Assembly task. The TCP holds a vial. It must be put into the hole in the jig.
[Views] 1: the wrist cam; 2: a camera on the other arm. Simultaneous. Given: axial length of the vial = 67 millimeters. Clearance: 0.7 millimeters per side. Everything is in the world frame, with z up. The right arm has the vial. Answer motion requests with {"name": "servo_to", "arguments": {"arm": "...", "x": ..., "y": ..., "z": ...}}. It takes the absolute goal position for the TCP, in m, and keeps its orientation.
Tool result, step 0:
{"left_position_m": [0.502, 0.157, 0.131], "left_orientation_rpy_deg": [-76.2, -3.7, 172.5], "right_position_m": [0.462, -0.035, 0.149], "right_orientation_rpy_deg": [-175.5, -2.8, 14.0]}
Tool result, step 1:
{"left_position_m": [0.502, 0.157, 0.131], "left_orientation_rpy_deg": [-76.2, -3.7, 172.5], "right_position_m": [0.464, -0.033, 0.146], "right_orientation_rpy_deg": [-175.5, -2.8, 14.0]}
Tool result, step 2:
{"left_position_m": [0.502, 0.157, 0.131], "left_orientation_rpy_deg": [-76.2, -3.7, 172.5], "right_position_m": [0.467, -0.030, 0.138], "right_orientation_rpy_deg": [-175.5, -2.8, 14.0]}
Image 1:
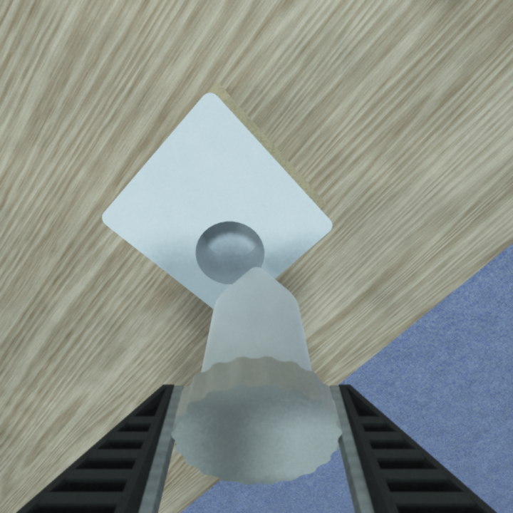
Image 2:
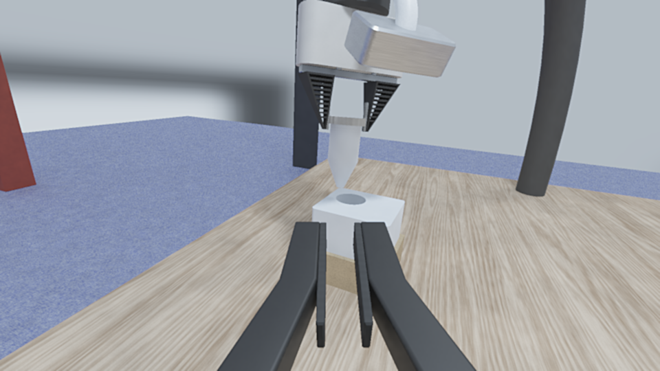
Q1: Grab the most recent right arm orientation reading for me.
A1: [-175.5, -2.8, 14.0]
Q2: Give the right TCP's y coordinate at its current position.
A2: -0.030 m
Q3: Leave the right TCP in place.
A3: {"name": "servo_to", "arguments": {"arm": "right", "x": 0.467, "y": -0.030, "z": 0.138}}
